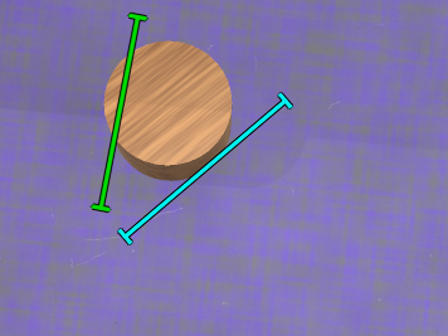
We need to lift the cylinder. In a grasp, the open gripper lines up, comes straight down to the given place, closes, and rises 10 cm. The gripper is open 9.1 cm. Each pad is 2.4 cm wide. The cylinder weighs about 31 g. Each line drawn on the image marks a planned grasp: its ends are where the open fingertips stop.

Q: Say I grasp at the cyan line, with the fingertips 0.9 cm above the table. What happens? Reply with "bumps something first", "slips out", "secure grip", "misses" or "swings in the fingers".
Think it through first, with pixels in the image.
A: Open fingertips: (125, 236) and (285, 100)
Way in: clear.
The fingers overlap it by 1.5 cm from their tips.
They meet a corner or a slope.
That's too steep for friction to hold.
Answer: slips out
